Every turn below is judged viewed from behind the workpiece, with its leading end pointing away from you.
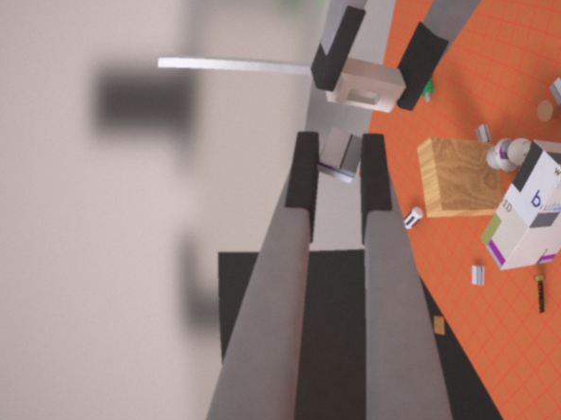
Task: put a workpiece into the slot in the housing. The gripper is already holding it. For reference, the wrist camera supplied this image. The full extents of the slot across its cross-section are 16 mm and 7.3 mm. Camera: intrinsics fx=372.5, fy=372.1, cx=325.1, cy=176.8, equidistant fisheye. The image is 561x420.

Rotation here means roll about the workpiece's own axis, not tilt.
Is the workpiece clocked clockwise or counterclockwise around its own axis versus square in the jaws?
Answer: Clockwise
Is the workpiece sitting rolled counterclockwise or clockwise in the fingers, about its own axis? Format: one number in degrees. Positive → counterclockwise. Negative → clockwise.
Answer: -15
